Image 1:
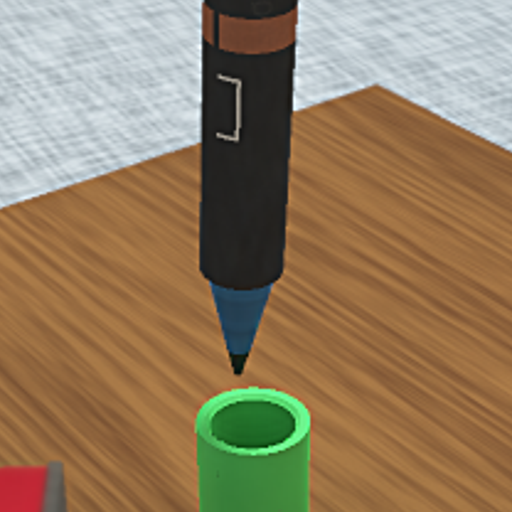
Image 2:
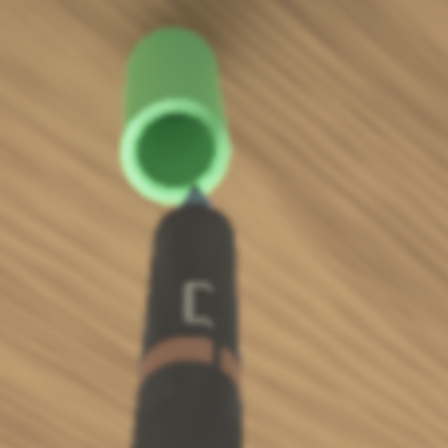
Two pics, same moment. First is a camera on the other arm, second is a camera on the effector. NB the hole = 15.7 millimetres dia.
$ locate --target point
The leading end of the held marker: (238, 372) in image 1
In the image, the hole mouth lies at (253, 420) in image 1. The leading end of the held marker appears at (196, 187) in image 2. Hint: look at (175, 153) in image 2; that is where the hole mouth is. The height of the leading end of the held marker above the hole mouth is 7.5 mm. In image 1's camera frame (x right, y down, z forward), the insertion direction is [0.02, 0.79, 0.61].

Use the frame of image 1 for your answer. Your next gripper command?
Swing the held marker's tail end 2° to the left and 3° away from the viewer, pivoting on its leading end. Shift the held marker 2.6 mm to the right and 4.5 mm toward the viewer. Then guide it straight in.
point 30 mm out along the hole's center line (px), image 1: (251, 277)
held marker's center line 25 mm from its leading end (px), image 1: (241, 255)
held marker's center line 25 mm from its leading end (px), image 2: (194, 248)
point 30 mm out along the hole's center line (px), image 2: (180, 227)
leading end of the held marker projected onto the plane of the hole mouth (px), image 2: (194, 170)
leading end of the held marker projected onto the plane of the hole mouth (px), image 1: (238, 406)
